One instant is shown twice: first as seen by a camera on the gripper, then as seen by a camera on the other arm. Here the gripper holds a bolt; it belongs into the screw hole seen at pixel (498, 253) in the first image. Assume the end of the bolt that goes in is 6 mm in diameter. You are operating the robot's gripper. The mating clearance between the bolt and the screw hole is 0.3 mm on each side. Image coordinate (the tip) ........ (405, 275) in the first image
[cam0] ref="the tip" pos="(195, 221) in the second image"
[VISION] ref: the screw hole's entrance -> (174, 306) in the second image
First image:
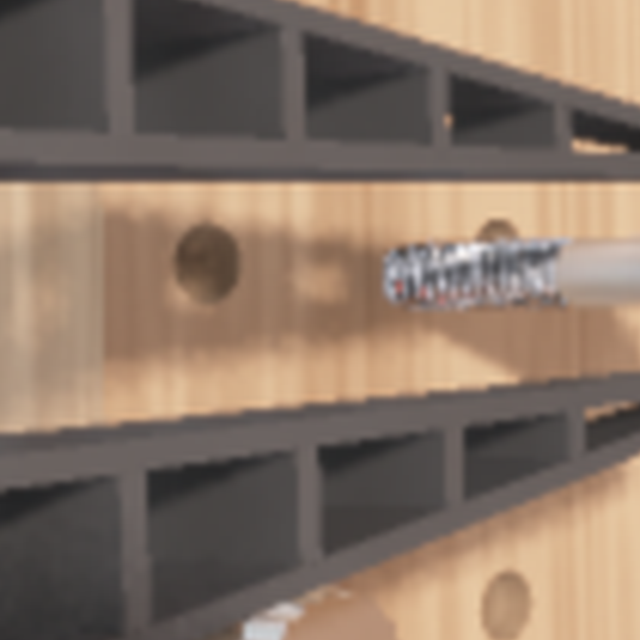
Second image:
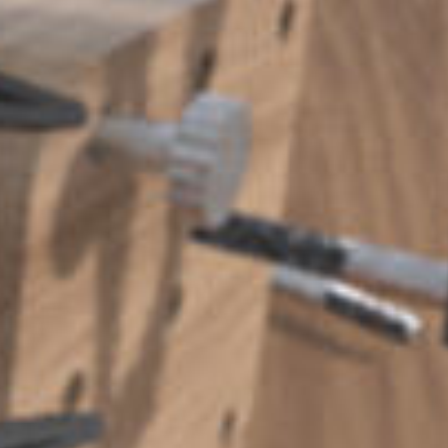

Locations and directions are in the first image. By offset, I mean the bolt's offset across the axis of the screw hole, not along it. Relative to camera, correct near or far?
Far
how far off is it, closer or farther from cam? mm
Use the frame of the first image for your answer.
closer, 13.0 mm
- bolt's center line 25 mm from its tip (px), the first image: (615, 272)
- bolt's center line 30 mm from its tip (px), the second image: (419, 281)
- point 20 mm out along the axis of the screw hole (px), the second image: (317, 345)
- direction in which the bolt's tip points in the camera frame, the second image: [-0.91, -0.24, 0.34]
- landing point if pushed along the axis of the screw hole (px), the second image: (181, 218)
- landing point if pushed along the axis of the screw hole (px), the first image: (391, 276)
